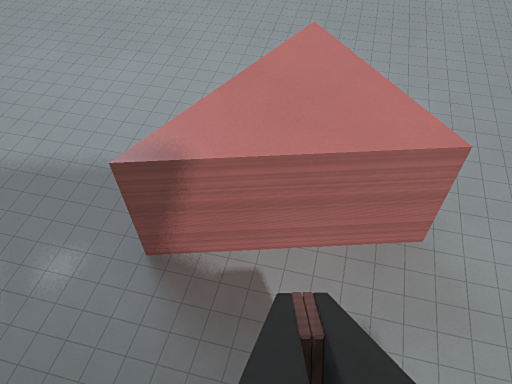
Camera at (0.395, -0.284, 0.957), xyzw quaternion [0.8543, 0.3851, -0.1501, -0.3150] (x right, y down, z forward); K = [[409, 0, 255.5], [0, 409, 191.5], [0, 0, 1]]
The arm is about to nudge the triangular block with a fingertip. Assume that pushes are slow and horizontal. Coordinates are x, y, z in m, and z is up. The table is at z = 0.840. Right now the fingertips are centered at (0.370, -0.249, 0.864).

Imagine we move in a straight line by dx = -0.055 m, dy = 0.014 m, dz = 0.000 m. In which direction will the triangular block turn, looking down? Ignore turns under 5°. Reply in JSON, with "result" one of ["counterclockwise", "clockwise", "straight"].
{"result": "clockwise"}

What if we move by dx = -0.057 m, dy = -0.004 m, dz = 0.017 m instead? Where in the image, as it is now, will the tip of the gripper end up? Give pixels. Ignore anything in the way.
(147, 148)
